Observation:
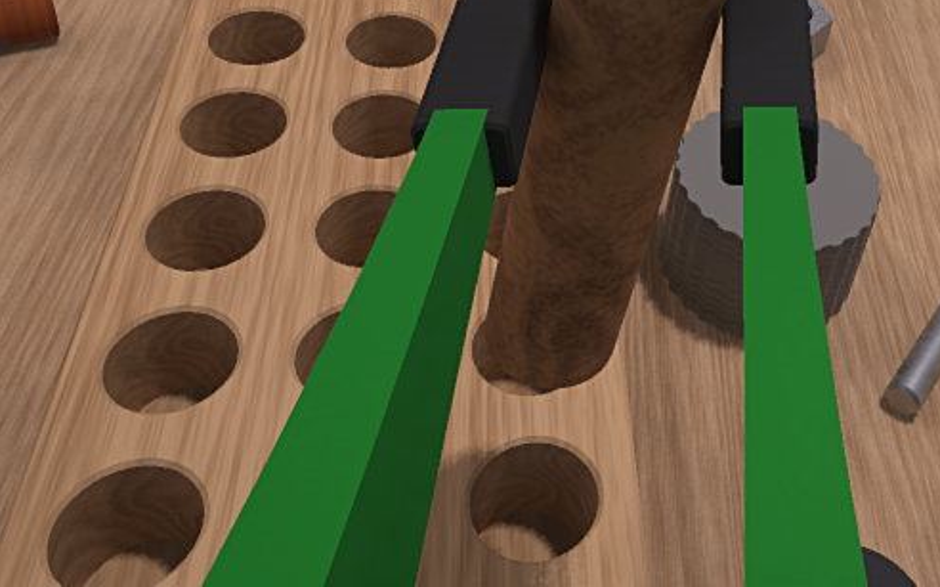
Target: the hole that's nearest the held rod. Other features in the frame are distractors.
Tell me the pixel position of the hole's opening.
(535, 496)
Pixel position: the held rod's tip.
(549, 336)
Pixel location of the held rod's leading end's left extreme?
(491, 328)
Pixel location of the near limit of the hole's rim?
(527, 559)
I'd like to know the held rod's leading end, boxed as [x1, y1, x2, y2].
[491, 289, 606, 386]
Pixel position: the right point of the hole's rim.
(598, 500)
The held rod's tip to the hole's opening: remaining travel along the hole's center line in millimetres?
37 mm
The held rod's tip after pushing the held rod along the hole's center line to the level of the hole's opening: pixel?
(532, 475)
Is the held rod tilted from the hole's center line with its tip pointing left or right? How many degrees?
left, 5 degrees
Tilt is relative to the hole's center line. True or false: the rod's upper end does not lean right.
false
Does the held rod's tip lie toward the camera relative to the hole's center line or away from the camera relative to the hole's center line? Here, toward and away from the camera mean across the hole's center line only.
away
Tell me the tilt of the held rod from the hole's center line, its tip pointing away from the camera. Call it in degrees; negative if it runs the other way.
1
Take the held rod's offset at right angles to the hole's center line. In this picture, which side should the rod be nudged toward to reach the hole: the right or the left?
It should be nudged toward the right.
